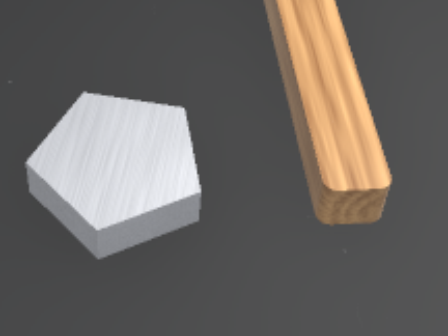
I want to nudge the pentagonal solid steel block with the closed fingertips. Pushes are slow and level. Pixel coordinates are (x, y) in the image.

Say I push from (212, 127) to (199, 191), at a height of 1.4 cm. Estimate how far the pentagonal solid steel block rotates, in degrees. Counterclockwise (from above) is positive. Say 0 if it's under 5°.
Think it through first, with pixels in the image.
In the image, it goes mostly down.
The center of mass is at (118, 169). Projected to the push's height, it's at (118, 163).
The push's line passes right of the center of mass.
Pushing down, right of the center of mass, turns it clockwise.
Answer: -10
